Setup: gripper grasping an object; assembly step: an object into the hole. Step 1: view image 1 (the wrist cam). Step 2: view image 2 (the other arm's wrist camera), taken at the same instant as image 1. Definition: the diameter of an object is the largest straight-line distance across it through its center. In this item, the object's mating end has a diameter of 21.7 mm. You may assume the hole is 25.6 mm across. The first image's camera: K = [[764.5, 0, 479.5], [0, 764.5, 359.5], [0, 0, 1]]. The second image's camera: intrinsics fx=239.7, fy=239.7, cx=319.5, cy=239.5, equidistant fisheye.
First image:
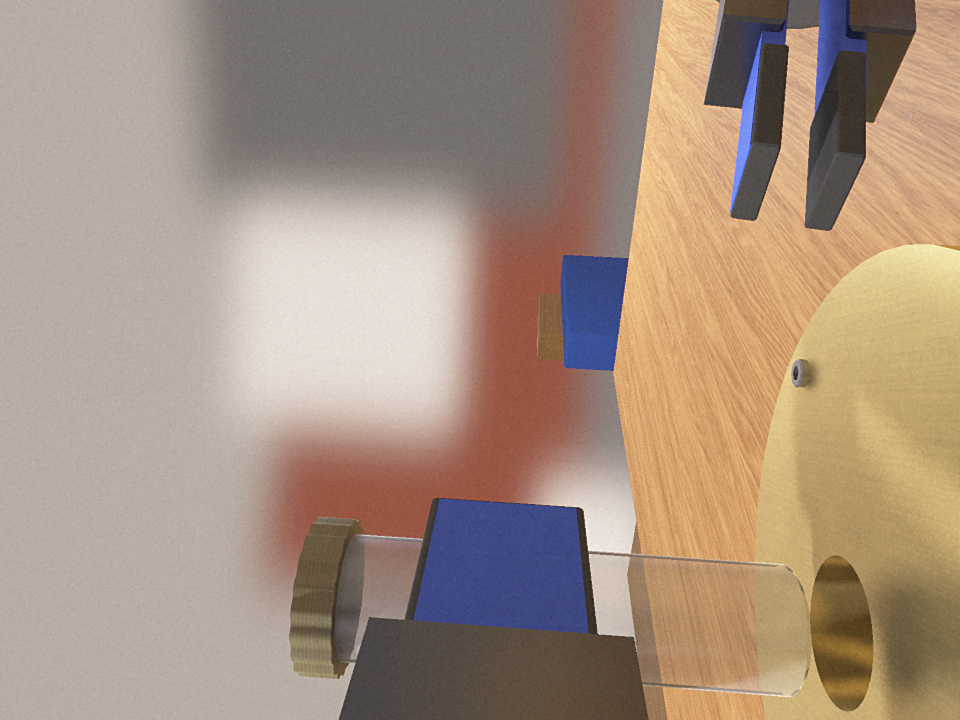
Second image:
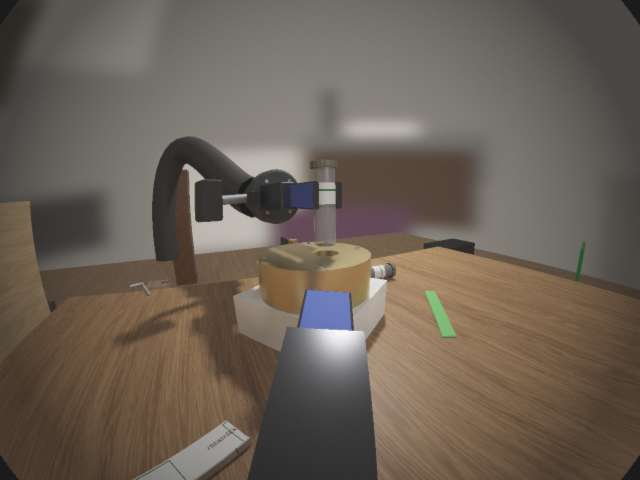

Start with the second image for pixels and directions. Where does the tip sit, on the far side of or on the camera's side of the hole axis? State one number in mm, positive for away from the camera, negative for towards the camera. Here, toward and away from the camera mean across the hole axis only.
+0.6
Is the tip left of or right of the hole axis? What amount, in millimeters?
1.2 mm left
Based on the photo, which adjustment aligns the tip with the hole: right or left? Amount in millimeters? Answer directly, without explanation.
1.2 mm right
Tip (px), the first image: (789,629)
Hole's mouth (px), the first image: (838,631)
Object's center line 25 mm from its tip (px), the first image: (644,618)
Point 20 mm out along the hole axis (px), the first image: (722,622)
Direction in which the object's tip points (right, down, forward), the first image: [1.00, 0.06, -0.05]
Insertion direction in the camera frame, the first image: [1.00, 0.06, -0.05]
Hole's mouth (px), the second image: (326,253)
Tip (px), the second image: (325,244)
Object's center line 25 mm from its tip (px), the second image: (324,220)
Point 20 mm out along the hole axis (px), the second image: (326,233)
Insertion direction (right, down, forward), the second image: [0.02, 0.98, 0.19]
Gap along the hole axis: 8.8 mm
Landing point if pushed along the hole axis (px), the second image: (325,253)
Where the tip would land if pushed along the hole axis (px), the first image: (842,633)
